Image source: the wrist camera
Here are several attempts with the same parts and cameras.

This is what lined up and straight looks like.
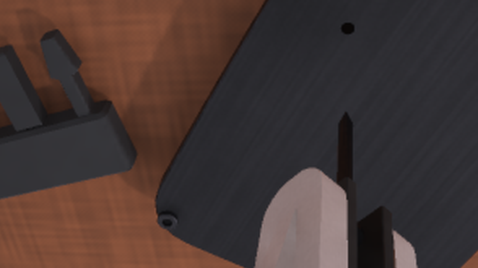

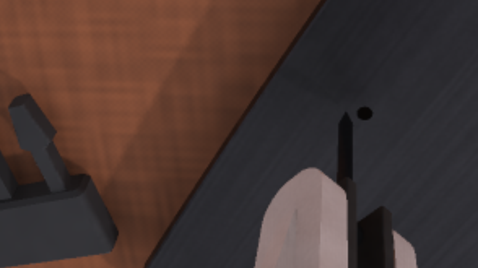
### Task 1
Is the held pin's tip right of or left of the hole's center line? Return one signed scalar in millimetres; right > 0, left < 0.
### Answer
-3.1

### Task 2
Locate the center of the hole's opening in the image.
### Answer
(364, 113)

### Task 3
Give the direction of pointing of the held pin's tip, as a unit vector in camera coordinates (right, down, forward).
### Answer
[-0.03, -0.60, 0.80]

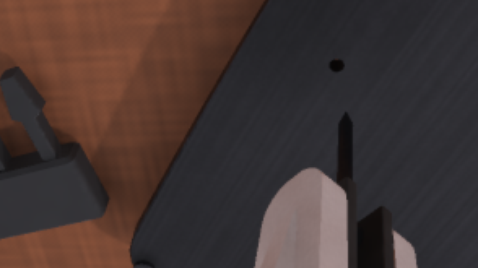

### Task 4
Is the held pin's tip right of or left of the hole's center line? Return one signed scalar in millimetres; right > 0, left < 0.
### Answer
+1.6

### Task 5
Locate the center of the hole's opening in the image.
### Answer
(336, 65)

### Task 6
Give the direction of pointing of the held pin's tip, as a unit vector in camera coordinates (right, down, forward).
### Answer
[-0.03, -0.60, 0.80]

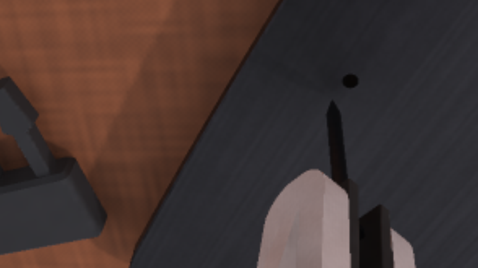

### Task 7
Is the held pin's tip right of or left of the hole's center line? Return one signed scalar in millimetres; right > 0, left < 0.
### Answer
-2.9

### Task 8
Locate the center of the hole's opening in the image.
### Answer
(350, 81)

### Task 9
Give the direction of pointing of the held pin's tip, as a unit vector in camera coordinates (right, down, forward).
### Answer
[-0.11, -0.67, 0.73]

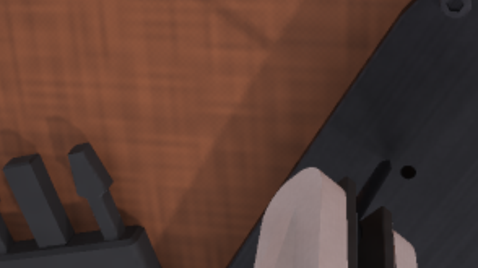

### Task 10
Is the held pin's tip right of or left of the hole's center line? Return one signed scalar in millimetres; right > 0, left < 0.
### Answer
-3.5

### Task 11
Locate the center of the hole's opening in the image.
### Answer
(408, 172)

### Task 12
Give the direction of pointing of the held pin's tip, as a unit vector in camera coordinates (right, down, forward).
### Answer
[0.22, -0.32, 0.92]

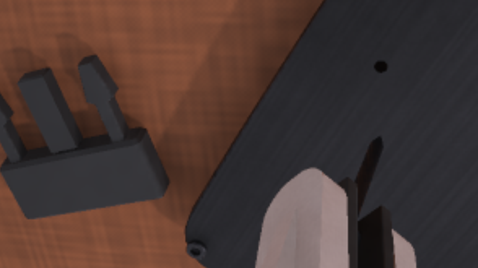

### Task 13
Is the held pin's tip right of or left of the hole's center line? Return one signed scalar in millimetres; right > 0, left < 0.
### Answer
+1.1

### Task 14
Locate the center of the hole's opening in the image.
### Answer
(381, 66)

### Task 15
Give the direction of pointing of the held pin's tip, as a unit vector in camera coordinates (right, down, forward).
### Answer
[0.17, -0.47, 0.87]

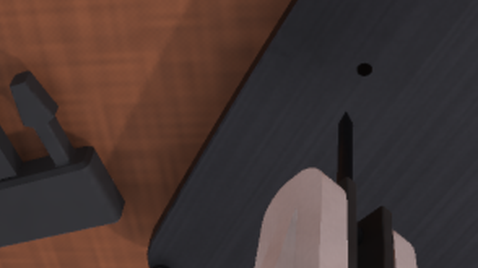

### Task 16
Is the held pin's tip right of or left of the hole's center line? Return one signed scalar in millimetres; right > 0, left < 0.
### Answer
-3.5

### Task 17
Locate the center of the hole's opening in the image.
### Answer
(364, 69)

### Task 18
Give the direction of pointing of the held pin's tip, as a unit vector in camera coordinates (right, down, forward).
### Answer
[-0.03, -0.60, 0.80]

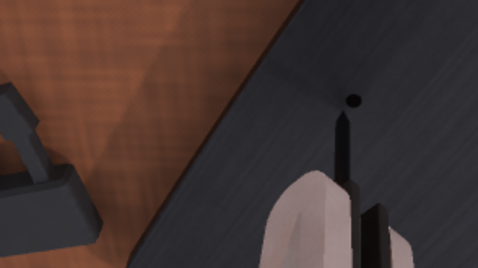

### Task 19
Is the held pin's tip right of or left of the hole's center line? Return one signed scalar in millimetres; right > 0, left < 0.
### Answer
-1.8

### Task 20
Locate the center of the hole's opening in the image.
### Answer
(353, 101)

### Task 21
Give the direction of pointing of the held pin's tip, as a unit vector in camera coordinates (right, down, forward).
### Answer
[-0.03, -0.60, 0.80]
